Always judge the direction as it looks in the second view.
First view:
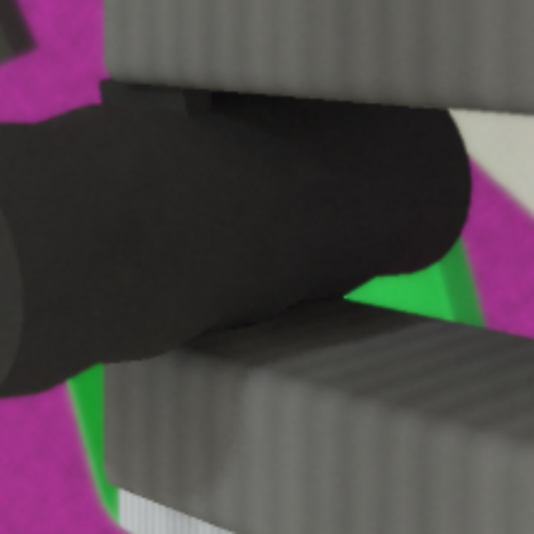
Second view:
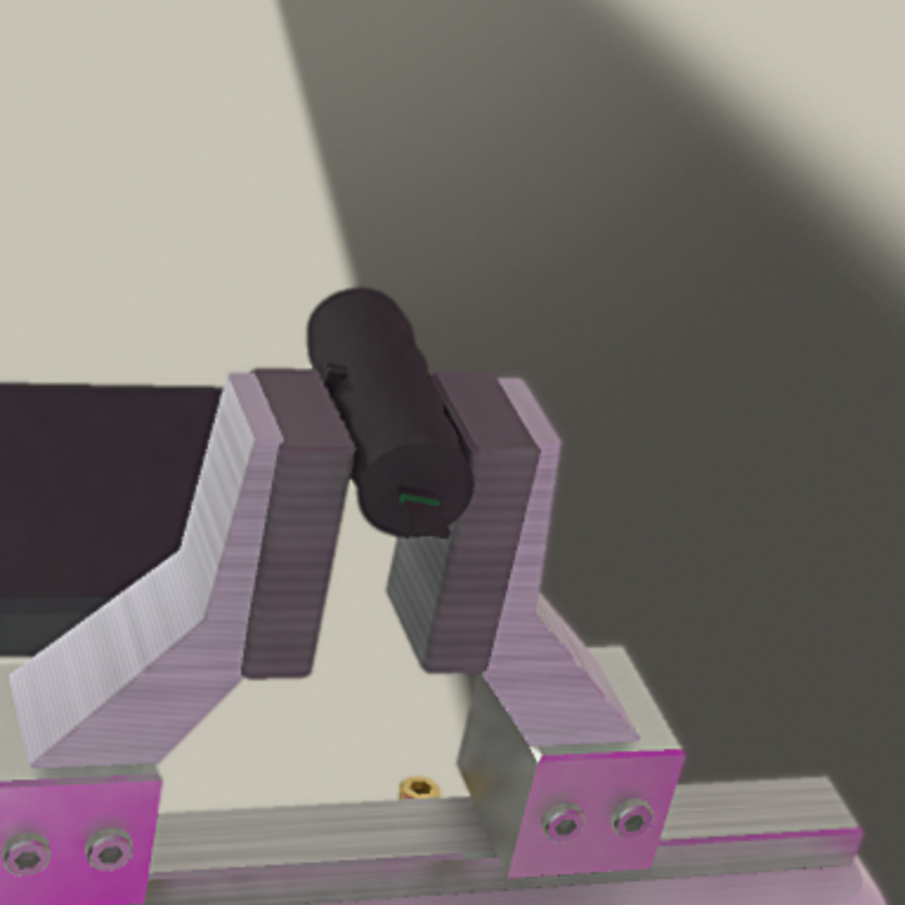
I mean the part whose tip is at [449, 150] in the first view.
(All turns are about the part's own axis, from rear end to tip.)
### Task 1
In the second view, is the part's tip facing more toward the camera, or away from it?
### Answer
Toward
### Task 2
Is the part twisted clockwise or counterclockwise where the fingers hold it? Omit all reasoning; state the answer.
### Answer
Clockwise
